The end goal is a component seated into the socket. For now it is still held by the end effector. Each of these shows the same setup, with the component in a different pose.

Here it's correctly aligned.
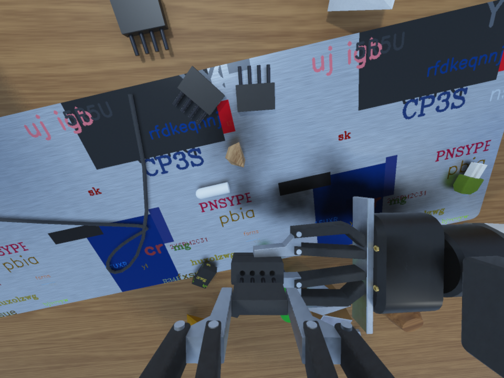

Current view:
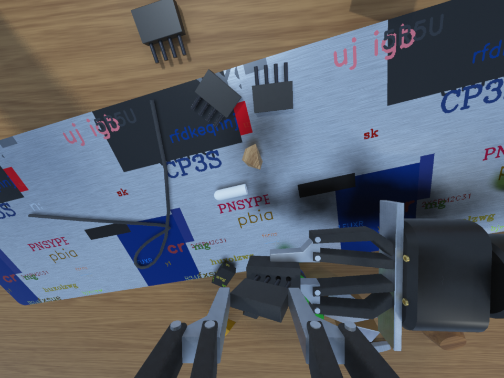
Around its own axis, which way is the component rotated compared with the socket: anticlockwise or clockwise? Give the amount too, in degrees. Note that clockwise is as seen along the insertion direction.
0 degrees
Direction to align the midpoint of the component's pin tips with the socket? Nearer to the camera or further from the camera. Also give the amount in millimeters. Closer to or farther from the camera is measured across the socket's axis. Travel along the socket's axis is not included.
Further, 3.2 mm
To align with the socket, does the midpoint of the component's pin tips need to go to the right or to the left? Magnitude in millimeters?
Left, 0.2 mm
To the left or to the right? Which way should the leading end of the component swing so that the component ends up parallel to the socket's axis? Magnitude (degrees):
Left, 18 degrees
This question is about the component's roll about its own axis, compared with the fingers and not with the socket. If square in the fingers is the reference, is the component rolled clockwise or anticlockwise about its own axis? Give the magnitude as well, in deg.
0 degrees
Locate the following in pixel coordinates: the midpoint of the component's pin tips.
(273, 279)

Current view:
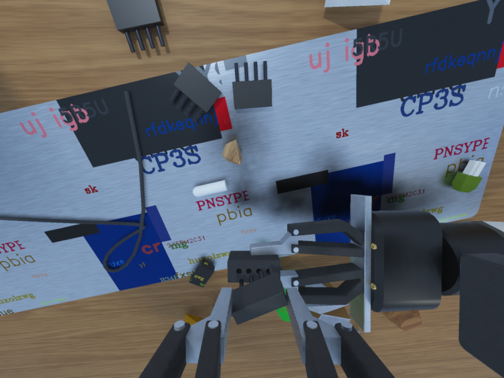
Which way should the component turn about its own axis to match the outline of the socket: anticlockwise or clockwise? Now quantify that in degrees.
Clockwise, 23 degrees
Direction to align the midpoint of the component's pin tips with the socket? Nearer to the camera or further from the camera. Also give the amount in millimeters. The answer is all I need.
Further, 1.2 mm
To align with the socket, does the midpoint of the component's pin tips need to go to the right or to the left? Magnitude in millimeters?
Left, 1.6 mm
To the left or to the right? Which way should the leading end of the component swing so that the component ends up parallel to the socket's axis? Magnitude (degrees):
Right, 2 degrees
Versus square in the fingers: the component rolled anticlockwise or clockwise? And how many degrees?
Anticlockwise, 22 degrees
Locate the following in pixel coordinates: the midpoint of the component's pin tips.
(256, 274)

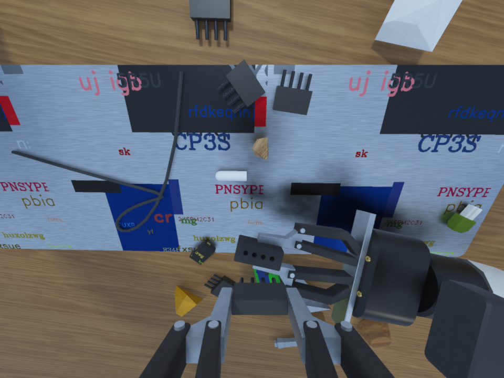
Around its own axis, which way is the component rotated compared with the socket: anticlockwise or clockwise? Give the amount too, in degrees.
Anticlockwise, 13 degrees
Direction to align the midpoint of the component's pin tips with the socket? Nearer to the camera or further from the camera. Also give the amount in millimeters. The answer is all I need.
Nearer, 7.4 mm
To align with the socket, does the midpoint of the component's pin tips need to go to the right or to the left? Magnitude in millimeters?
Right, 2.6 mm
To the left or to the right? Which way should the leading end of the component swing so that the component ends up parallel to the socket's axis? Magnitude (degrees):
0 degrees
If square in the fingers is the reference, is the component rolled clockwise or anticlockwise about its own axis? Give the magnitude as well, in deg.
0 degrees
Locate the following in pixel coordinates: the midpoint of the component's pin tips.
(257, 279)

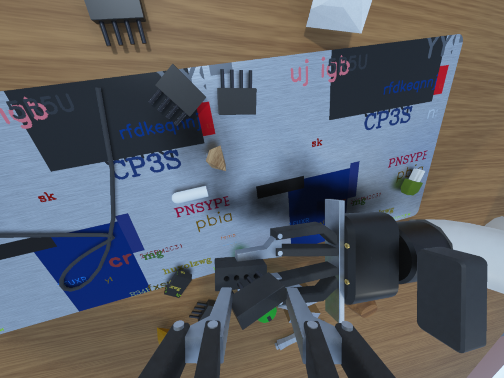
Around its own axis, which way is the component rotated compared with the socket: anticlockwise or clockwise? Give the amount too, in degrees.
Anticlockwise, 21 degrees
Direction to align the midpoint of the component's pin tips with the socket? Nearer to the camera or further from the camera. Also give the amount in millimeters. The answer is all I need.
Further, 2.5 mm
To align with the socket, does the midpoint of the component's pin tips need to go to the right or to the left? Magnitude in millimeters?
Left, 0.8 mm
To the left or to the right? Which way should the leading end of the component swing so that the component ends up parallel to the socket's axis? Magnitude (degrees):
Right, 11 degrees
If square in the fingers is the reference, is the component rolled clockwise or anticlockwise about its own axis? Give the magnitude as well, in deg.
Anticlockwise, 22 degrees
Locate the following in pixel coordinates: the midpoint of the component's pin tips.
(243, 281)

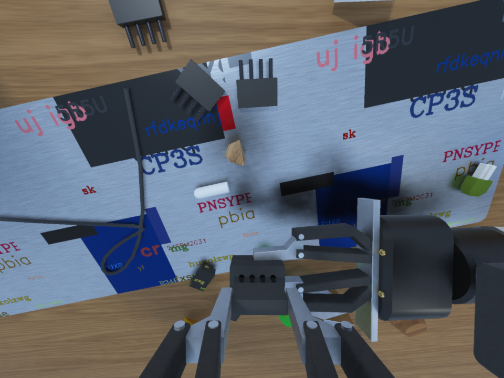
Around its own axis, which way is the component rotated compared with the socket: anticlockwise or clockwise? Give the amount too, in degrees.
0 degrees
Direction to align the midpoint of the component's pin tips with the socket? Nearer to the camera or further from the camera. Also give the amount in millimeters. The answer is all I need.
Nearer, 0.4 mm
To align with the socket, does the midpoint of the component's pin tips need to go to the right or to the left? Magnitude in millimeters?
Left, 0.1 mm
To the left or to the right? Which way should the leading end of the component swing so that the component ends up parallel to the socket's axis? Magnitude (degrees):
0 degrees
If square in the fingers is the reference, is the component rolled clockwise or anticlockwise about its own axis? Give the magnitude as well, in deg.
Clockwise, 1 degree
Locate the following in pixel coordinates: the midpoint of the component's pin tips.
(257, 279)

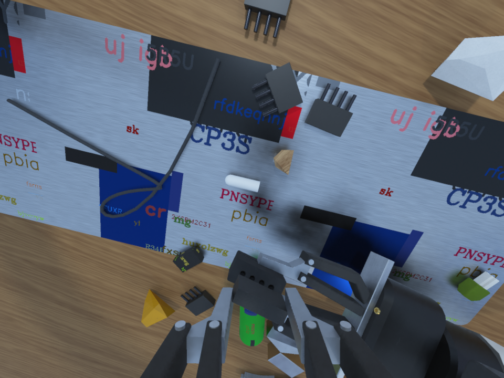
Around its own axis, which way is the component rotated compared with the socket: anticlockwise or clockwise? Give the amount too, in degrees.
0 degrees
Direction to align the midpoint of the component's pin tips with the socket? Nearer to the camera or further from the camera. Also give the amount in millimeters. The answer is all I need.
Nearer, 0.1 mm
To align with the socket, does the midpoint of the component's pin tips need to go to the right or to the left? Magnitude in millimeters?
Right, 0.4 mm
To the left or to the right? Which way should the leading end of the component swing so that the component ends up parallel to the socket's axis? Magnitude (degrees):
0 degrees
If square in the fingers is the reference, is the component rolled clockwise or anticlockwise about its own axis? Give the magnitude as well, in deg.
Clockwise, 26 degrees
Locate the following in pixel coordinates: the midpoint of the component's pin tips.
(256, 281)

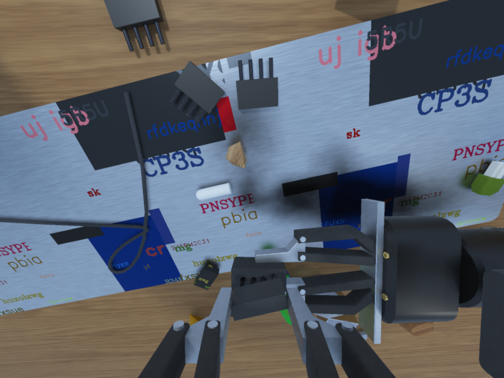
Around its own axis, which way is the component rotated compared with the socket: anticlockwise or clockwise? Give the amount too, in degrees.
Anticlockwise, 13 degrees
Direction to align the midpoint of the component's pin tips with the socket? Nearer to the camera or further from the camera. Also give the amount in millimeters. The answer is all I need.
Further, 2.0 mm
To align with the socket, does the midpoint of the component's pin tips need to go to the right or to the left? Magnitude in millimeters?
Right, 0.7 mm
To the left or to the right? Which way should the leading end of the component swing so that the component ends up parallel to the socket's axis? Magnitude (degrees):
Right, 2 degrees
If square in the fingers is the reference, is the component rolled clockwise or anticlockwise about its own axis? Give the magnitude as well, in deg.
Anticlockwise, 13 degrees
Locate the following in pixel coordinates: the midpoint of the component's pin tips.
(257, 279)
